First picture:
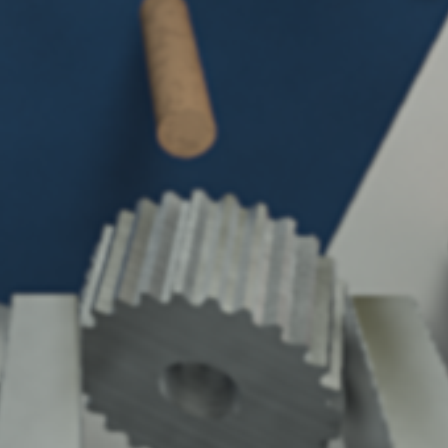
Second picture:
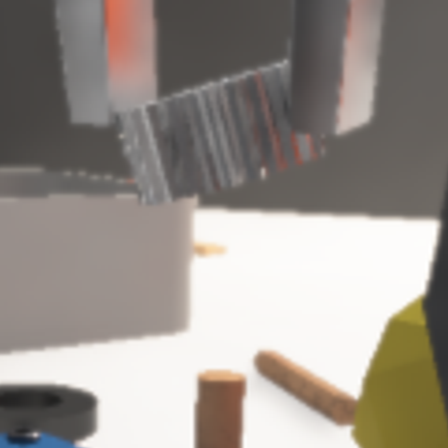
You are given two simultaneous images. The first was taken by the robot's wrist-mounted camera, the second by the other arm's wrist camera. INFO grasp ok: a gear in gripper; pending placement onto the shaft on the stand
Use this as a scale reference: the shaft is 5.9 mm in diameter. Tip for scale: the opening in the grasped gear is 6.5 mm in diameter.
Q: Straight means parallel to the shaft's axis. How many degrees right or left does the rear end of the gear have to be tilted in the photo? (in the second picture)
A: 18° right.

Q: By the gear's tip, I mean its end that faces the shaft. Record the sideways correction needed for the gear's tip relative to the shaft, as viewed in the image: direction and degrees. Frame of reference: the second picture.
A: Left, 18°
